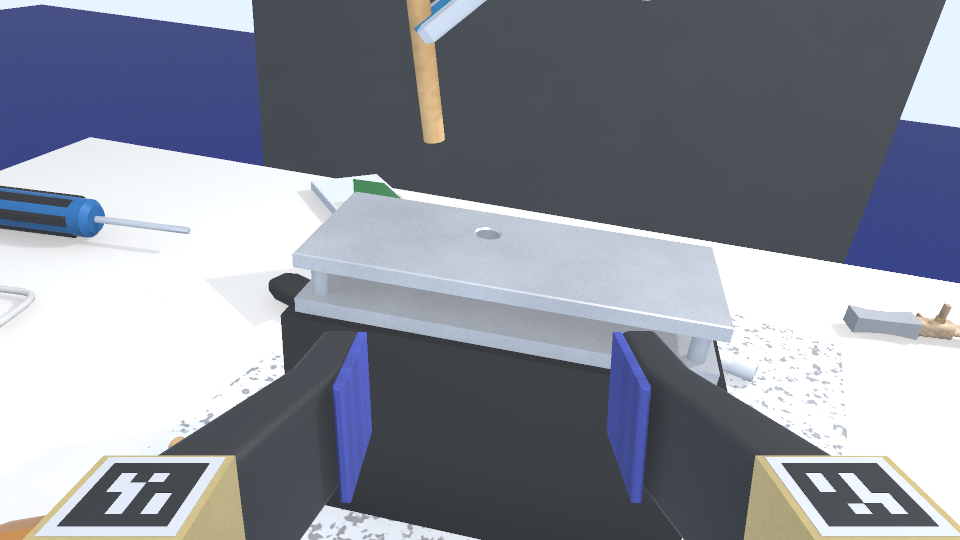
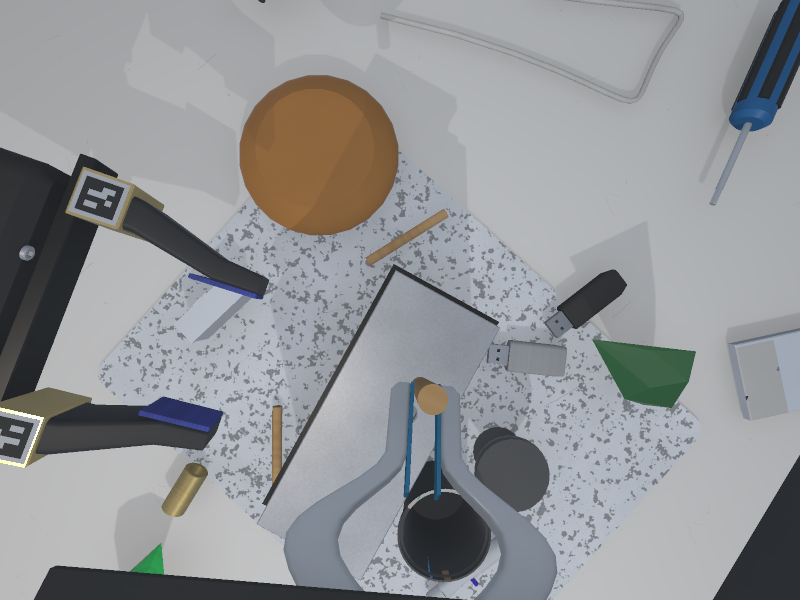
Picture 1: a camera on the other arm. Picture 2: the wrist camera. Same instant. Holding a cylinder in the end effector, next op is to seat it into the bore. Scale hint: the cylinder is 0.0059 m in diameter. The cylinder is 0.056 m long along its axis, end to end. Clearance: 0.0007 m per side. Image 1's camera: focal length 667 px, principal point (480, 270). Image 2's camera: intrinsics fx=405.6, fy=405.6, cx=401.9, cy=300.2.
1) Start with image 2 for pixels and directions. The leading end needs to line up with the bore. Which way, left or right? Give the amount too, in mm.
3.9 mm left
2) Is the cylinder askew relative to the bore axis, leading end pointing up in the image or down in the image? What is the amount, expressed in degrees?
9.6° down
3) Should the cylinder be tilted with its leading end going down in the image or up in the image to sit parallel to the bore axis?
Up
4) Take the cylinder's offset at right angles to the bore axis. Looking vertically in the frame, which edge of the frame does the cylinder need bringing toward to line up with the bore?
The bottom edge
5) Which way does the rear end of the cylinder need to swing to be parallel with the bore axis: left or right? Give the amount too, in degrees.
0.2° right
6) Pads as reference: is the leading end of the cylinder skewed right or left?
Right
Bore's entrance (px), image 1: (488, 233)
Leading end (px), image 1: (434, 139)
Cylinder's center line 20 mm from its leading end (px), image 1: (425, 67)
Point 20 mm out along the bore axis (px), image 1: (494, 170)
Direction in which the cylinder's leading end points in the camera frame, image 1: [0.07, 0.85, 0.52]
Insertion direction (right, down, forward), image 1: [-0.08, 0.88, 0.47]
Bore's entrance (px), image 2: (407, 413)
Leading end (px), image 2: (420, 385)
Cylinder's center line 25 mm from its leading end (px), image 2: (424, 390)
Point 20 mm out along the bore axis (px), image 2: (408, 430)
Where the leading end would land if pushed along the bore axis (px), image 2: (416, 370)
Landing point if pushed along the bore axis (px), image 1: (429, 231)
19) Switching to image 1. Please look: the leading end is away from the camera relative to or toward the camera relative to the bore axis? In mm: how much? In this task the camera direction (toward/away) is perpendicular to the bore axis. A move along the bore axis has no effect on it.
1.7 mm toward
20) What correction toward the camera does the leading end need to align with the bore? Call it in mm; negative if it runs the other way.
-1.7
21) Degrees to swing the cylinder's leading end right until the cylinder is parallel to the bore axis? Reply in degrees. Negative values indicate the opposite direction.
-9.1
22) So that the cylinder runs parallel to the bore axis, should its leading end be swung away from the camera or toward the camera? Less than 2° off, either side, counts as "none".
Toward
